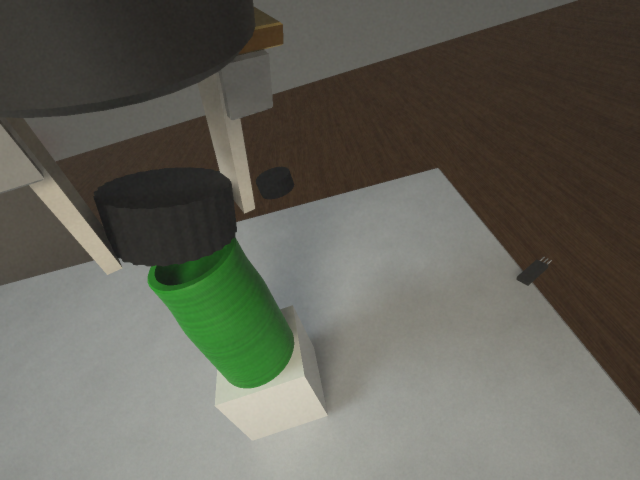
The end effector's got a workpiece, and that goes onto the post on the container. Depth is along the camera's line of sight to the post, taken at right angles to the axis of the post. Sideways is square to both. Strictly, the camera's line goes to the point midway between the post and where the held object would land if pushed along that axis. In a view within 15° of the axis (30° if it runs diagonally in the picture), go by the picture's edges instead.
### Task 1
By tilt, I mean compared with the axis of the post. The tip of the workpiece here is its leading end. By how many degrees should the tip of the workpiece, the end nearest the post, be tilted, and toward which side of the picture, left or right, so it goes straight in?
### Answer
19° to the right

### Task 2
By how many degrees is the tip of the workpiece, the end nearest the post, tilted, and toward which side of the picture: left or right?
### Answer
19° to the left
